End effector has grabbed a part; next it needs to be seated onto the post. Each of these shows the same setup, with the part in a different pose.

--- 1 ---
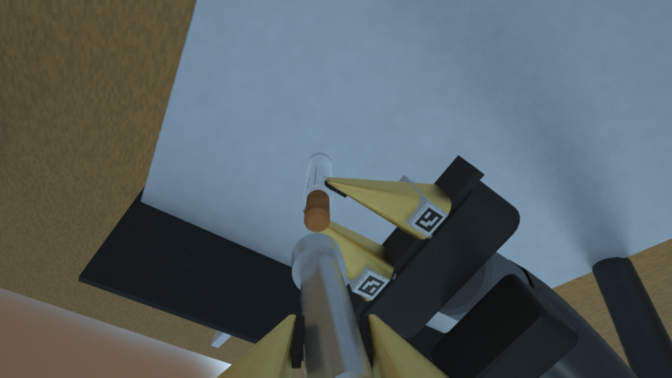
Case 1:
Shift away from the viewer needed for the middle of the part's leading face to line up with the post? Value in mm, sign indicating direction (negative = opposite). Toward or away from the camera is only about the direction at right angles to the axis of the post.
-3.4
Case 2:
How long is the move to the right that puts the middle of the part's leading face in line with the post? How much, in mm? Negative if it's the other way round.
-0.6

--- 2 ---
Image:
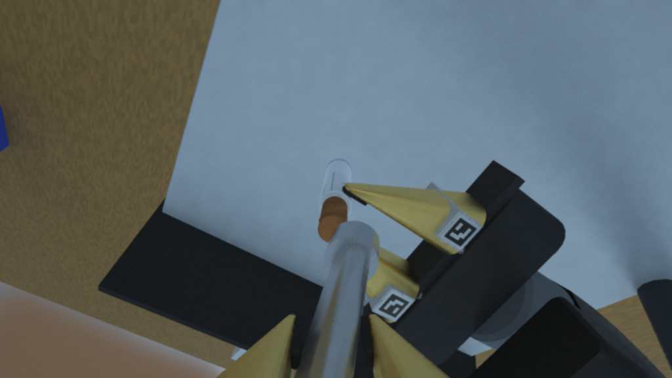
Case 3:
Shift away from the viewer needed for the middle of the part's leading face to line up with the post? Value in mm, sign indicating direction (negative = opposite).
-2.4
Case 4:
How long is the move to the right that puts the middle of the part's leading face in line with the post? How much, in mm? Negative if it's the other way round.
-9.3

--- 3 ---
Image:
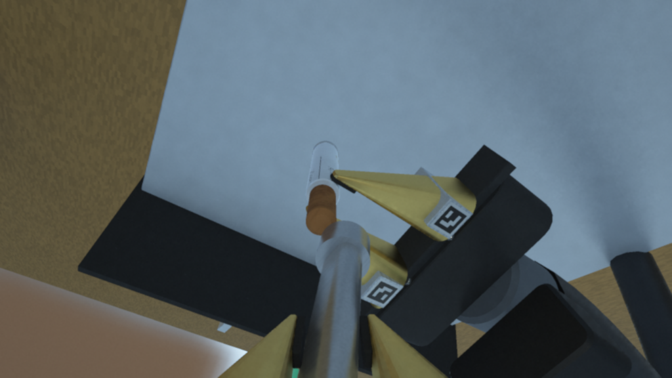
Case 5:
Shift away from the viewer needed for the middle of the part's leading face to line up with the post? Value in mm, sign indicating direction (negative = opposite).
-7.8
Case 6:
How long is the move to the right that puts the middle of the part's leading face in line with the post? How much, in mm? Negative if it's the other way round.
-9.5

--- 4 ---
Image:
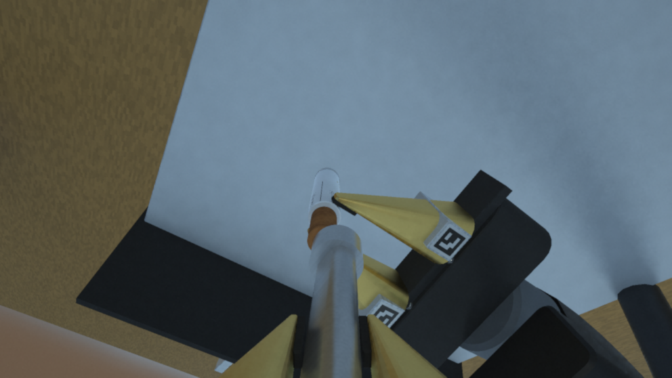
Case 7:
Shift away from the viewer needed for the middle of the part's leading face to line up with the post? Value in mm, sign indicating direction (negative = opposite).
-1.2
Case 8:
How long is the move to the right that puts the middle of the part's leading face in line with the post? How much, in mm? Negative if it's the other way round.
-6.1

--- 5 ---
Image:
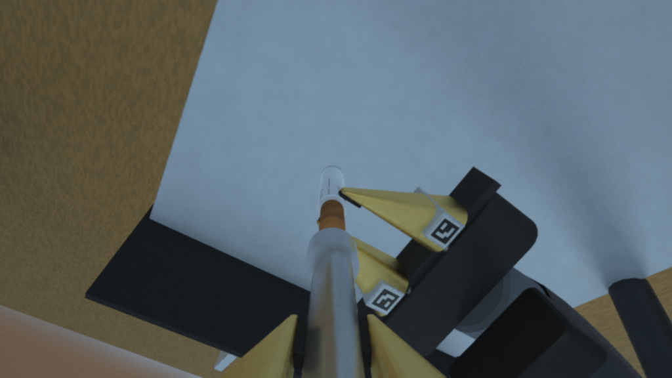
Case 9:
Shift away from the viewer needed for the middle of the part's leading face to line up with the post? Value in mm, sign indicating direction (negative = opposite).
0.0
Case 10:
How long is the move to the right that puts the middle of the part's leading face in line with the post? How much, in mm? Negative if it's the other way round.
0.0

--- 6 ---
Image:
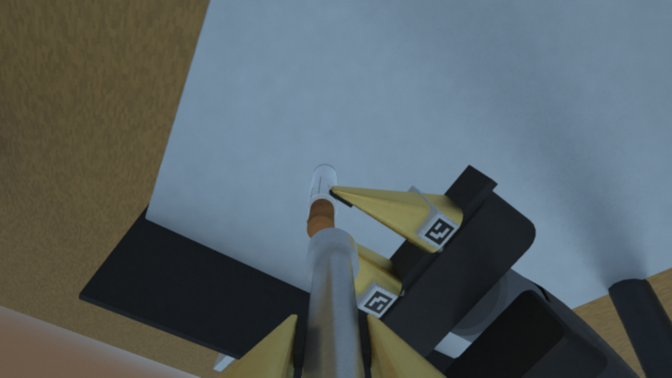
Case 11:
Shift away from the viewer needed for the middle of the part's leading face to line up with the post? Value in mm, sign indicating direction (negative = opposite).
-2.3
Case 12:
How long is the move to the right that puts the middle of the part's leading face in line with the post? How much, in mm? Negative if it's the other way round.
-5.2

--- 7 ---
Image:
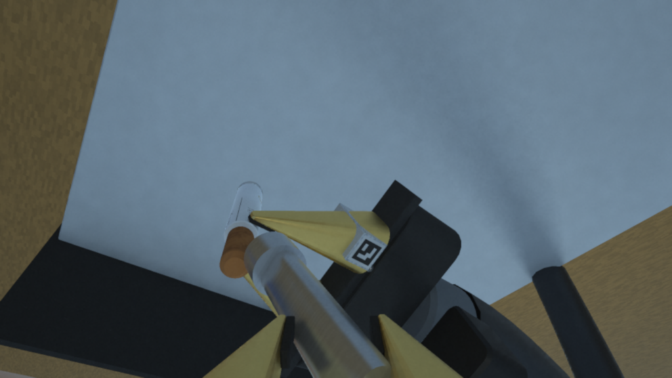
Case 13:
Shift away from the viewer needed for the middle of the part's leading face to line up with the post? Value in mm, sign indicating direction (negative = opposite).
7.6
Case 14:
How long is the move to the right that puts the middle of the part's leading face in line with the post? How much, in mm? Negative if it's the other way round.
-12.6

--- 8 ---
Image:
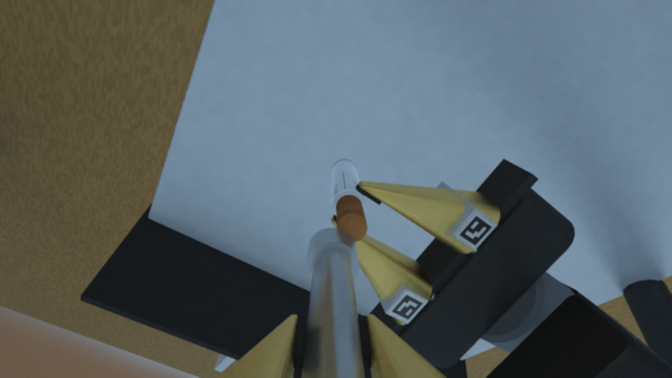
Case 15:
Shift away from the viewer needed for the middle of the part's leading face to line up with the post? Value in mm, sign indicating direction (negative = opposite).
-8.1
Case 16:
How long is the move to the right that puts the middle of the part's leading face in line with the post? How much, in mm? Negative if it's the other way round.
8.5
